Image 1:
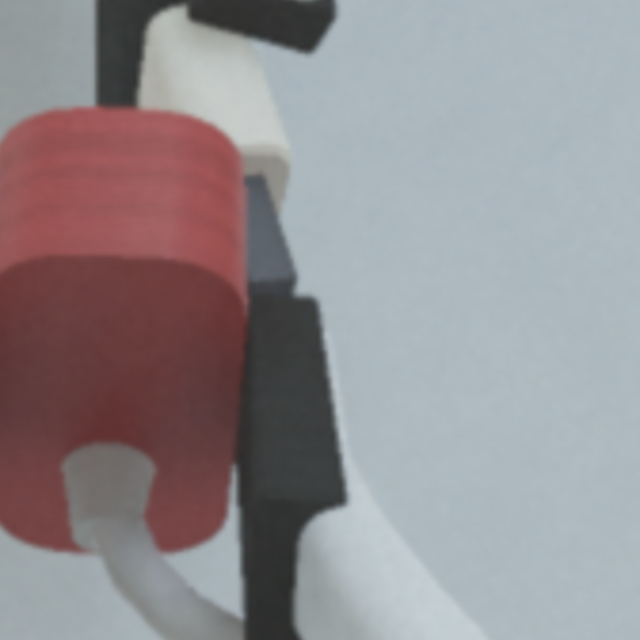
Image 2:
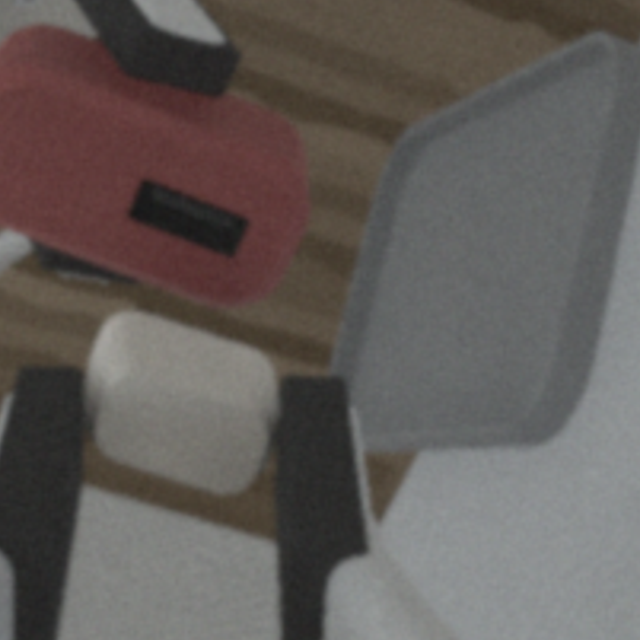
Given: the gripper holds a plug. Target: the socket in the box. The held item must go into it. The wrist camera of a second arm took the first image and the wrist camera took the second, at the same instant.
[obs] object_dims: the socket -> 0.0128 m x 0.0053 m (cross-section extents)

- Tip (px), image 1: (265, 322)
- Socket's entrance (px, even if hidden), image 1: (115, 309)
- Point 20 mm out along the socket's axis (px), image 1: (123, 137)
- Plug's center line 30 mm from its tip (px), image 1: (188, 73)
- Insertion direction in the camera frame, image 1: [-0.02, 0.70, -0.72]
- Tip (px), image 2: (181, 343)
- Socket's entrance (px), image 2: (188, 218)
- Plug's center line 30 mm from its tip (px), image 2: (181, 429)
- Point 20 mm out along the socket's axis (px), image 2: (180, 303)
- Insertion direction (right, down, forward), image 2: [0.01, -0.36, 0.93]
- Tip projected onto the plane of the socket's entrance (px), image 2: (182, 332)
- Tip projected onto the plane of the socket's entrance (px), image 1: (265, 347)

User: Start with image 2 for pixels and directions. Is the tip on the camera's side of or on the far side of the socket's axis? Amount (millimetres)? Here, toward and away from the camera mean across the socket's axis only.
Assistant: Far side, 13.9 mm

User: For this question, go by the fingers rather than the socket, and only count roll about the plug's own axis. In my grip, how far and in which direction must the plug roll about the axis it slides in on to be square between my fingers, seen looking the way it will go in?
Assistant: 17° counterclockwise

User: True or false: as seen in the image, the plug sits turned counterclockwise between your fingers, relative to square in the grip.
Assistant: False

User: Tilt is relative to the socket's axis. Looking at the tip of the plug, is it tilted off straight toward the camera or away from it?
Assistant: Away

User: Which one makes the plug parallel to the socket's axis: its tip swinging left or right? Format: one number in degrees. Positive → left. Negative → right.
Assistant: -1

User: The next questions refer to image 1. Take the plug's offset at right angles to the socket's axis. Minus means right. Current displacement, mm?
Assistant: -12.9 mm

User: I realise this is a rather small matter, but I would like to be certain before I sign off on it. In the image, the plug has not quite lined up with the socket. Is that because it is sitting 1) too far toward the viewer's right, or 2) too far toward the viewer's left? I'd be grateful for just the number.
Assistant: 1
